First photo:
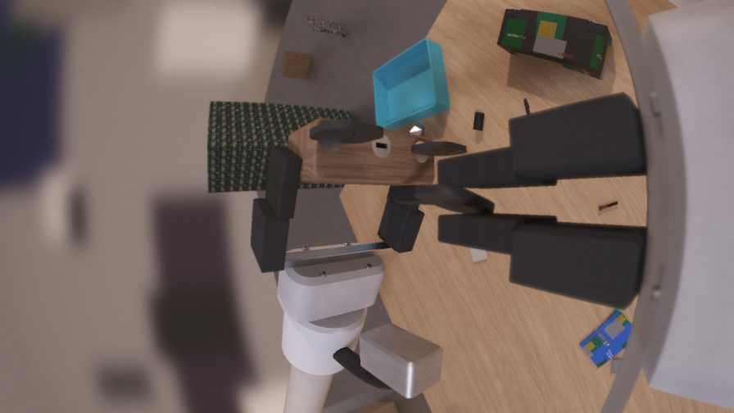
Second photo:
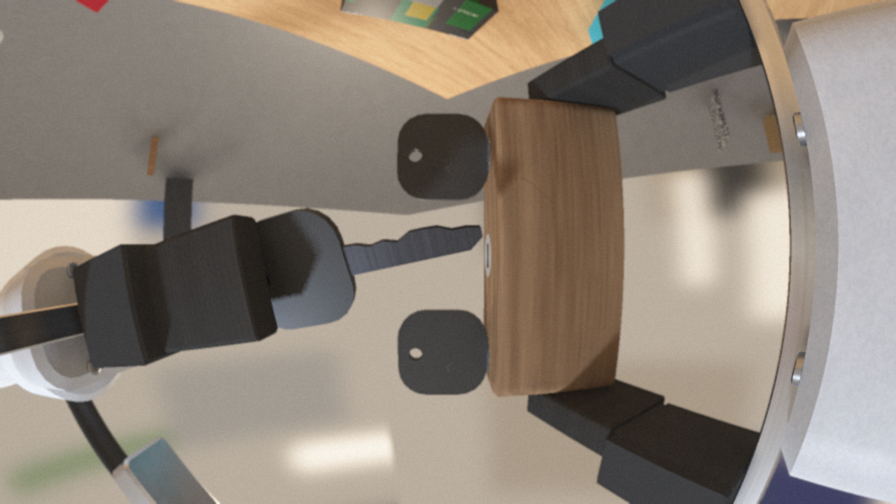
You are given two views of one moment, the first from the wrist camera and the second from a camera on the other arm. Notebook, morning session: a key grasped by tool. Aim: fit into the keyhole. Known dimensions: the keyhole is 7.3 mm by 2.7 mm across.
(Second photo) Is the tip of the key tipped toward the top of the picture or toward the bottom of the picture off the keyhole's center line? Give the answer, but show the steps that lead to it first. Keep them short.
Tip at (481, 230)
30 mm back along its center line: (345, 260)
If it were straight, that would be at (341, 231)
The difference has a component of 29.3 px toward the bottom of the picture
At about 4.63 px/mm, that's 29.3 / 4.63 = 6.3 mm
Its back end leans asin(6.3 / 30) = 12° that way, so its tip points toward the top of the picture
Final answer: Up
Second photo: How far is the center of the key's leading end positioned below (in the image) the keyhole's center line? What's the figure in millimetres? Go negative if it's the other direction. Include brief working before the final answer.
Tip at (481, 230), keyhole at (487, 255)
Gap along the axis ≈ 5.4 mm
Pushed straight in, it lands at (506, 231)
Its miss has a component of 23.9 px toward the top of the picture
Scale that way ≈ 3.94 px/mm
Offset = 23.9 / 3.94 = 6.1 mm
Final answer: -6.1
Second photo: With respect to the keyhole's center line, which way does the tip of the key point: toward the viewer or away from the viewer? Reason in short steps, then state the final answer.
If it were straight, the key would be seen about 83° from end-on
It's seen about 84° from end-on
Its back end leans 84 - 83 = 1° away from the viewer, so its tip points toward the viewer
Final answer: Toward
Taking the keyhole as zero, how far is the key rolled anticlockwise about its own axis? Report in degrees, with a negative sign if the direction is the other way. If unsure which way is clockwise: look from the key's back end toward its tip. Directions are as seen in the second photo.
-17
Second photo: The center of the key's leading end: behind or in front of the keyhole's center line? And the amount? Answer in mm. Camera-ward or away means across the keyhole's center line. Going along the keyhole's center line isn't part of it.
28.3 mm in front
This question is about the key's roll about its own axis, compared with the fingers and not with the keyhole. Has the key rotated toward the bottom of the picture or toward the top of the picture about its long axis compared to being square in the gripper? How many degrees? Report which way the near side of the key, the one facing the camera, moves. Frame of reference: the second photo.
17° down
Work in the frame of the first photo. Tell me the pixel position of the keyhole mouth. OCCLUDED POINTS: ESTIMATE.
(381, 145)
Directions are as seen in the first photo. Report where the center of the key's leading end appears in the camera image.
(397, 201)
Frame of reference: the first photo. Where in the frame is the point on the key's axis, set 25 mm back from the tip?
(426, 200)
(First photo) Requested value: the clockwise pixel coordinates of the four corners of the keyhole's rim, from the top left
(376, 142), (387, 143), (387, 149), (376, 147)
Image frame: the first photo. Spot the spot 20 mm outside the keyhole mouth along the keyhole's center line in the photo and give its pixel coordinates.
(409, 140)
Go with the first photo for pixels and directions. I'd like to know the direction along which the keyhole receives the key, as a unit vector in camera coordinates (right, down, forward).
[-0.59, -0.04, 0.81]
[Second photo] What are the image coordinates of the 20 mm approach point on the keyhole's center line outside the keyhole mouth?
(420, 255)
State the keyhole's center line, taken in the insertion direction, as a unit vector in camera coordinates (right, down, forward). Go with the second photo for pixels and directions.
[1.00, 0.00, 0.02]
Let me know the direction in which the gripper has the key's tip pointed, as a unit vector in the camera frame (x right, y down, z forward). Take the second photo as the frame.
[0.98, -0.21, -0.01]
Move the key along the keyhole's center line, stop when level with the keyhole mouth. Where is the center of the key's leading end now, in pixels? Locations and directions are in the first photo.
(390, 200)
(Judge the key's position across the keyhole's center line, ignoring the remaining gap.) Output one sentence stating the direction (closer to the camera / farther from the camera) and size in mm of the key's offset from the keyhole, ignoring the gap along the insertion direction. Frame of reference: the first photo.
The key is 2.5 mm farther from the camera.
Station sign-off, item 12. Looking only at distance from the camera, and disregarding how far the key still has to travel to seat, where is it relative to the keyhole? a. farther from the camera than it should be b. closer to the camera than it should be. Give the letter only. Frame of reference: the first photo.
a
